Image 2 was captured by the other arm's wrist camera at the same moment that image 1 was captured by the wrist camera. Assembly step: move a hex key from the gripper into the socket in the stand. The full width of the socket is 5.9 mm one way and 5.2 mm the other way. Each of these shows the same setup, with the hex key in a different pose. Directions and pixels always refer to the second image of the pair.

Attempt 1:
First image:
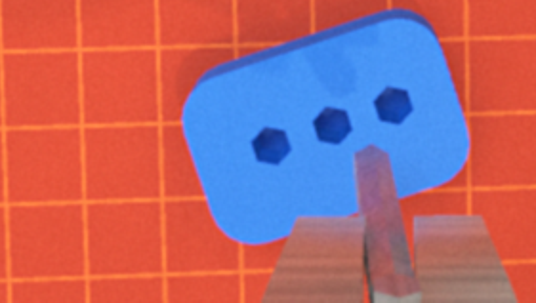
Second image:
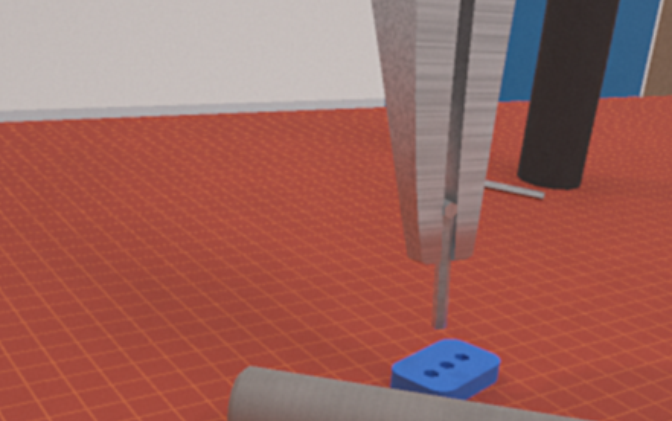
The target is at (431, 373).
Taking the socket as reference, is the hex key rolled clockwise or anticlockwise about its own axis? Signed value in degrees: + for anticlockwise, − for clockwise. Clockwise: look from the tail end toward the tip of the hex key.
-21
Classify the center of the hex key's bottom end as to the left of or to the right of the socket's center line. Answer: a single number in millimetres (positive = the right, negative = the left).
0.7

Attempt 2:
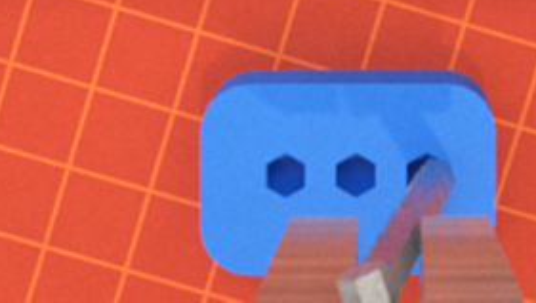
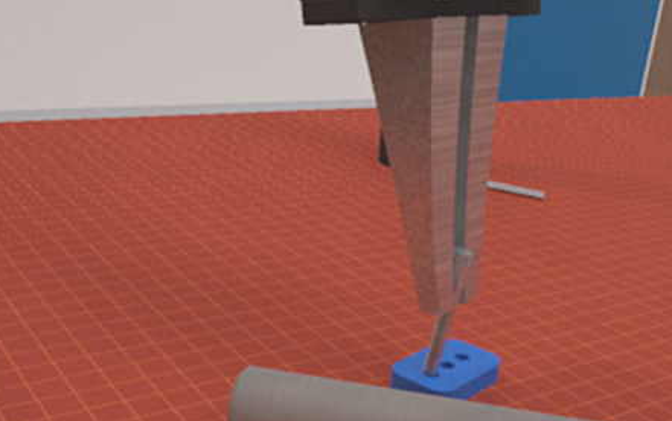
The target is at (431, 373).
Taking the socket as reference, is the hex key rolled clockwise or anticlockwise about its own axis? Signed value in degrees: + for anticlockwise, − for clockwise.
20
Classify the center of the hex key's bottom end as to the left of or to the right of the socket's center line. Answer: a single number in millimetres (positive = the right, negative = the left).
-0.7

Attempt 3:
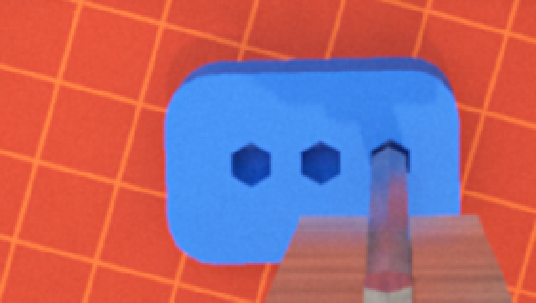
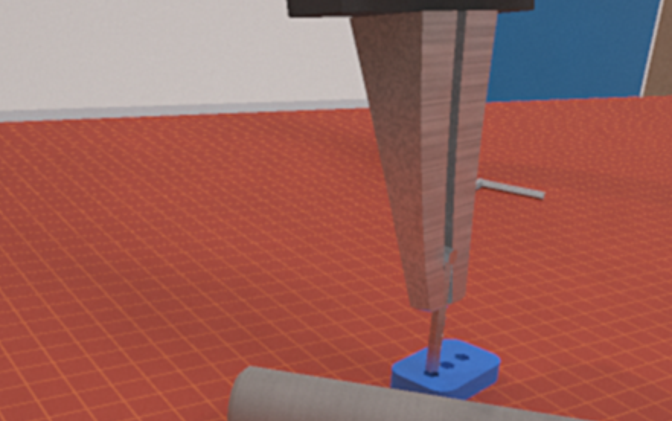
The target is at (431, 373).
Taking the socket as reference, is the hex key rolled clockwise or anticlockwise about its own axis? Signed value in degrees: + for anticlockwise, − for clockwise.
0
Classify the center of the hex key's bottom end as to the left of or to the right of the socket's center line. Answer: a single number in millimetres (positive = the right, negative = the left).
0.0

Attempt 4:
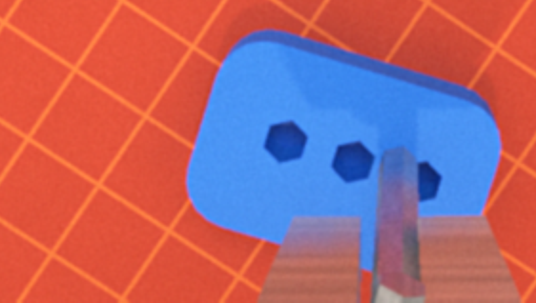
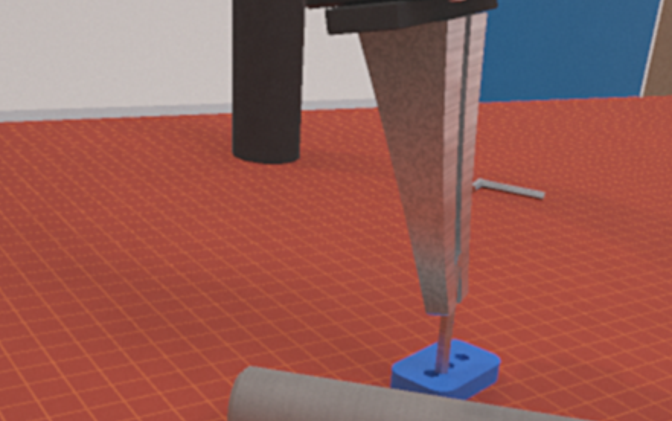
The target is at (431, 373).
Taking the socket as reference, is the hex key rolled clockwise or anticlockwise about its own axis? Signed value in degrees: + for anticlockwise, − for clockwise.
2
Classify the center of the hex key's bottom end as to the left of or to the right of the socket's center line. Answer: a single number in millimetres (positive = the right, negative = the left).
3.2

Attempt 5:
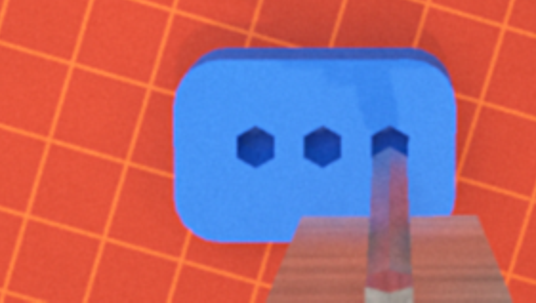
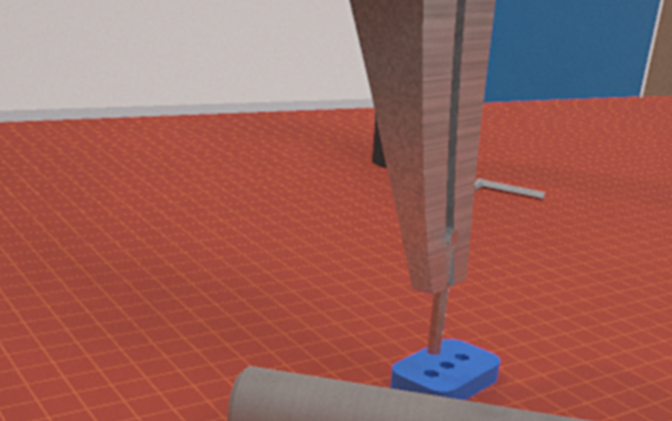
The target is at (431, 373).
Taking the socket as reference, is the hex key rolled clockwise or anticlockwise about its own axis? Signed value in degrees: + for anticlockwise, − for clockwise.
0
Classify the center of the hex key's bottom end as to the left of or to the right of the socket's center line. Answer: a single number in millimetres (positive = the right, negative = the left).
0.0
